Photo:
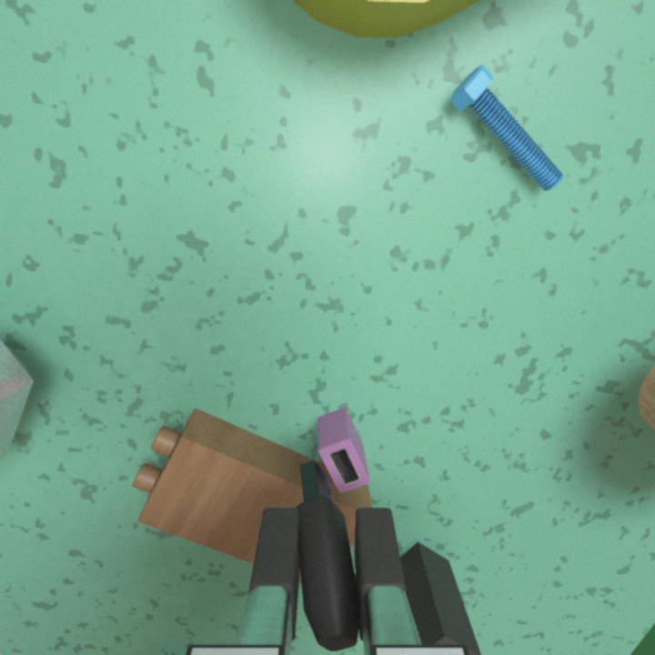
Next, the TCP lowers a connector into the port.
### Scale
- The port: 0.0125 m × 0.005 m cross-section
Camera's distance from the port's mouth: 13.8 cm
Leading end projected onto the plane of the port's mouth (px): (314, 457)
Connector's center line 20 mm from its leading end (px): (324, 541)
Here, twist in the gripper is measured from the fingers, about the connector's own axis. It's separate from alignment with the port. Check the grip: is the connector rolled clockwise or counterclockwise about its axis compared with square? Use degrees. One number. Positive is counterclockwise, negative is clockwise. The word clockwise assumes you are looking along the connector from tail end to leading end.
+22
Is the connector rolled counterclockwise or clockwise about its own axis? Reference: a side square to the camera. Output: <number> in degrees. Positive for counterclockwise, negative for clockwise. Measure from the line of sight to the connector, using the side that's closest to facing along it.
+19
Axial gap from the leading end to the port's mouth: 6.5 mm
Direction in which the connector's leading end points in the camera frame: [-0.14, -0.62, 0.77]
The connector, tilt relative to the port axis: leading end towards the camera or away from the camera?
Towards
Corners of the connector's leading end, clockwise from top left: (299, 463), (314, 458), (329, 479), (315, 483)
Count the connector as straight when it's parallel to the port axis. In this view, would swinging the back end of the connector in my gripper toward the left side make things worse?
No
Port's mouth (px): (344, 466)
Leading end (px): (315, 471)
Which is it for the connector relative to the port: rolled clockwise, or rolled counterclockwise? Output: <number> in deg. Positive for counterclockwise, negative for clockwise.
+1
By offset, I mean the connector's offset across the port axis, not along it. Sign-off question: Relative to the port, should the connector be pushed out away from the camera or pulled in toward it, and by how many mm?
Out away from the camera, 4.4 mm
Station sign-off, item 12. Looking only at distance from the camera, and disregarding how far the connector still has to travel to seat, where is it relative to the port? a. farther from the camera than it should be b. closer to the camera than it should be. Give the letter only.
b
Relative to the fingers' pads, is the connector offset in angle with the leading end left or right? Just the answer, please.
Left
